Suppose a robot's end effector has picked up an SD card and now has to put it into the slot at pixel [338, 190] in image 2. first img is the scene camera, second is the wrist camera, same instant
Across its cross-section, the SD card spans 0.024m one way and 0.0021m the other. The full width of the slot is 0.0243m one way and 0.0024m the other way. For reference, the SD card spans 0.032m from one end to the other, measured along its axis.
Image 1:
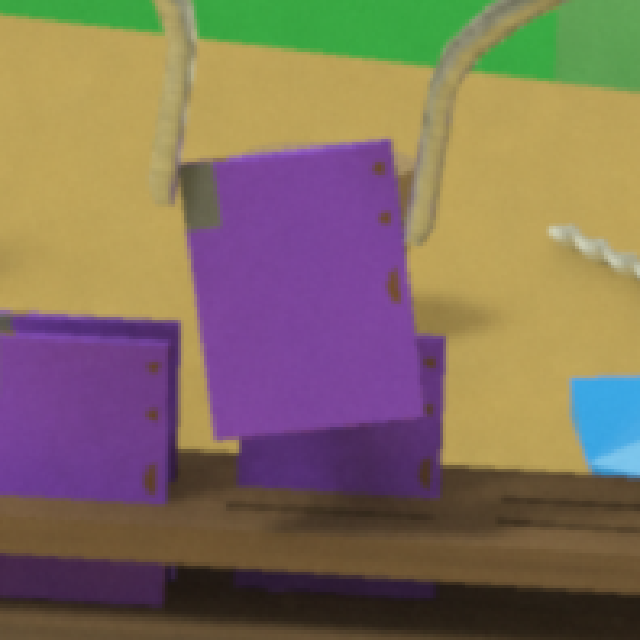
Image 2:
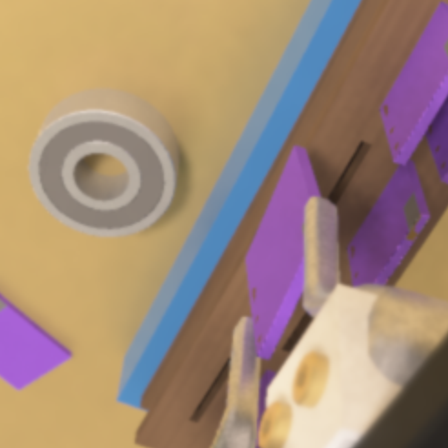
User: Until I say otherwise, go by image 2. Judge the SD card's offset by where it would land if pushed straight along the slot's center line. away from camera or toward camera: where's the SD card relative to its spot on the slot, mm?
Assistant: toward camera, 7.6 mm
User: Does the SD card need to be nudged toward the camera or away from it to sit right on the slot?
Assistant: Away from it
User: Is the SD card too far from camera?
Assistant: No
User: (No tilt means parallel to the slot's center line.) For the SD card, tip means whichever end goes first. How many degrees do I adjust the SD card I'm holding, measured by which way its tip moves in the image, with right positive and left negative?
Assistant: 5°
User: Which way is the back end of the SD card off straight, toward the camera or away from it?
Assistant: Toward the camera, by 8°.
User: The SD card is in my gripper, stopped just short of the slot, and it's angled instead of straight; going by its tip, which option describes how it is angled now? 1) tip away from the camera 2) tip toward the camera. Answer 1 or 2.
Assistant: 1
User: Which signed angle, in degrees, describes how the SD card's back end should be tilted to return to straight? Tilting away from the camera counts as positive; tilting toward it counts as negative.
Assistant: +8°
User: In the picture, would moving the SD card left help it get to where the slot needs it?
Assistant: No
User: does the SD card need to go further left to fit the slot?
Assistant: no
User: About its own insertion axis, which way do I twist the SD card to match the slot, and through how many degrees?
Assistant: Clockwise, through 3 degrees.
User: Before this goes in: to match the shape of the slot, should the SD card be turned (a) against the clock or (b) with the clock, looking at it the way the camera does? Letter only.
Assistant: b
